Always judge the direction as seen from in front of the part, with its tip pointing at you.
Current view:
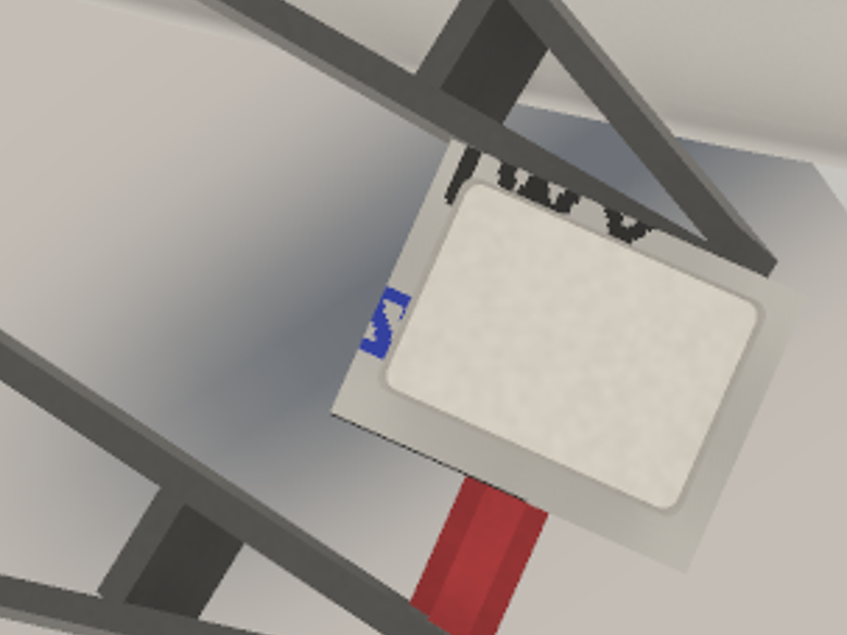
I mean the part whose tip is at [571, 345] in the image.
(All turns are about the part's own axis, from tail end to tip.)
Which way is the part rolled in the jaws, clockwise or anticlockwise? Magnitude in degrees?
Anticlockwise, 8°

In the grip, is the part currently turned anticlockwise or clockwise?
Anticlockwise
